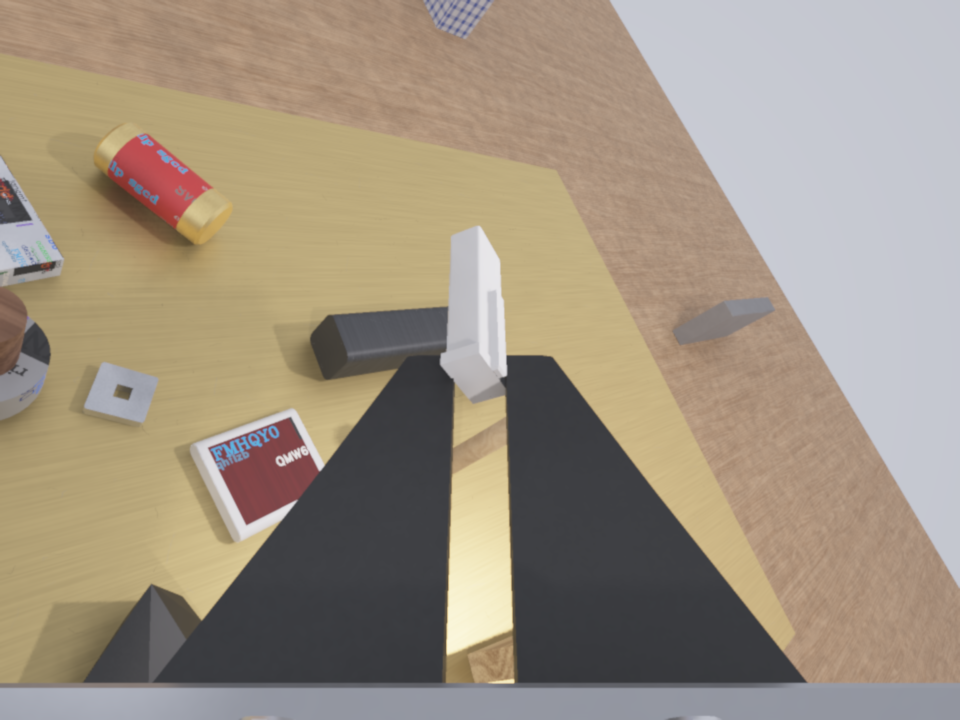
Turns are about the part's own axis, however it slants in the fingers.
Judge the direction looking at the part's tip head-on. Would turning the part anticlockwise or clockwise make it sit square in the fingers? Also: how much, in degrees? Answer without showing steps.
24.9 degrees anticlockwise
